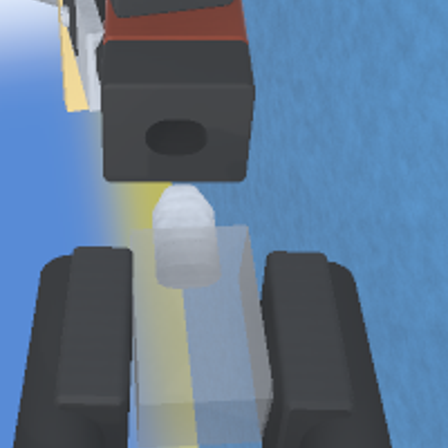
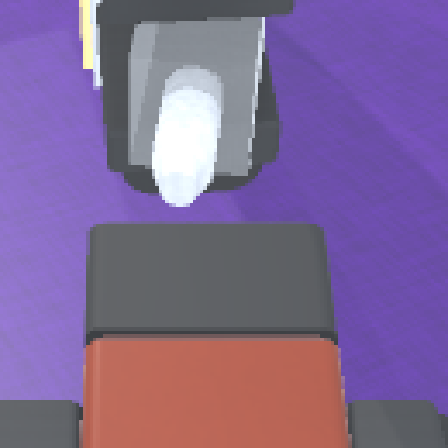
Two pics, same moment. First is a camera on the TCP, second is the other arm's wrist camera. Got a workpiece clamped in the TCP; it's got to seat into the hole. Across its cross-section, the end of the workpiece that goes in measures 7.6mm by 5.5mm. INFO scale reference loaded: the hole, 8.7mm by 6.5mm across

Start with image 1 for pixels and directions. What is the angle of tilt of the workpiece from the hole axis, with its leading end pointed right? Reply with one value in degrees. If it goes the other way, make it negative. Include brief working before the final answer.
Leading end at (180, 192)
20 mm back along its center line: (195, 339)
If it were straight, that would be at (186, 325)
The difference has a component of 8.0 px right
At about 9.15 px/mm, that's 8.0 / 9.15 = 0.9 mm
Its tail end leans asin(0.9 / 20) = 3° that way, so its leading end points left
Final answer: -3

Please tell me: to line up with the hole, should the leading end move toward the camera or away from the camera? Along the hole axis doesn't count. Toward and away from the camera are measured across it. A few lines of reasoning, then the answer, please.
Image 1: leading end at (180, 192), hole at (176, 137)
Image 2: leading end at (178, 189), hole at (202, 299)
Let g be the gap along the axis, d the offset away from image 1's camera, and s the offset to the right in image 1
s ≈ 0.2 mm
In image 1 it looks 6.8 mm out along the axis: 0.67 g + 0.74 d = 6.8
In image 2 it looks -1.7 mm across the axis (right is positive): 0.99 d - 0.12 s = -1.7
Solving: g = 12.0 mm, d = -1.7 mm
Final answer: away

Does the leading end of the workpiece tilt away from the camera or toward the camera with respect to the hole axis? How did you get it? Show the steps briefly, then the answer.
Leading end at (180, 192)
20 mm back along its center line: (195, 339)
If it were straight, that would be at (186, 325)
The difference has a component of 15.7 px away from the camera
At about 5.46 px/mm, that's 15.7 / 5.46 = 2.9 mm
Its tail end leans asin(2.9 / 20) = 8° that way, so its leading end points toward the camera
Final answer: toward
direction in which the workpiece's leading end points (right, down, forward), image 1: [-0.06, -0.75, 0.66]
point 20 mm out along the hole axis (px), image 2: (195, 122)
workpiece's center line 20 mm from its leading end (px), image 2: (202, 43)
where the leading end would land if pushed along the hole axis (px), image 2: (181, 300)
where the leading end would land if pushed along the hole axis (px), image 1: (177, 128)
